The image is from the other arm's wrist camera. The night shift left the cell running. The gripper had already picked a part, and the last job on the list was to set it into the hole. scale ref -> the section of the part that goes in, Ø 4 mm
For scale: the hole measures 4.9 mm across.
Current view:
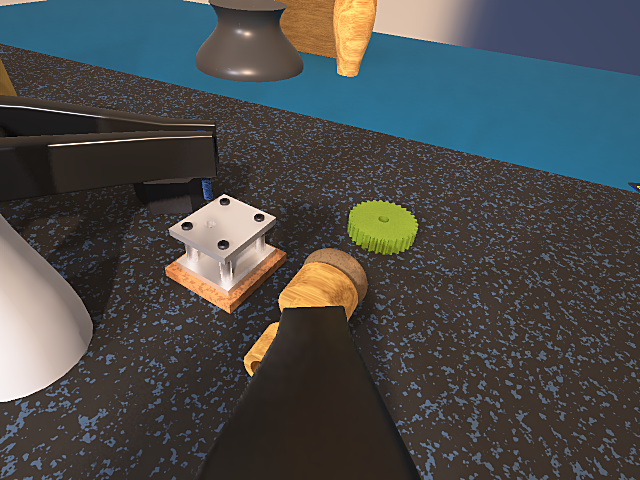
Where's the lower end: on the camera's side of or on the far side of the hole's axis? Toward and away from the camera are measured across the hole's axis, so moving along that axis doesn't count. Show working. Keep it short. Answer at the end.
Lower end at (208, 197), hole at (209, 224)
Gap along the axis ≈ 6.3 mm
Pushed straight in, it lands at (209, 208)
Its miss has a component of 15.1 px away from the camera
Scale that way ≈ 1.29 px/mm
Offset = 15.1 / 1.29 = 11.7 mm
So: Far side
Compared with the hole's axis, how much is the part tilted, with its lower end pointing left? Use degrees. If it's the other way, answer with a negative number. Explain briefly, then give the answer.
Lower end at (208, 197)
10 mm back along its center line: (206, 178)
If it were straight, that would be at (206, 178)
The difference has a component of 0.0 px left
At about 2.35 px/mm, that's 0.0 / 2.35 = 0.0 mm
Its top leans asin(0.0 / 10) = 0° that way
So: 0
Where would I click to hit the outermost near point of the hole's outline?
(210, 227)
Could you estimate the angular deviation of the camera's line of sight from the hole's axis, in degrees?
53°
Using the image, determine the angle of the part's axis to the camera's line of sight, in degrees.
57°
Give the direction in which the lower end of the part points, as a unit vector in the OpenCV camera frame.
[-0.07, 0.76, 0.65]
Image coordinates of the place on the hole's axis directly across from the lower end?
(208, 212)
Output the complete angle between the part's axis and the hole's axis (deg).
0°
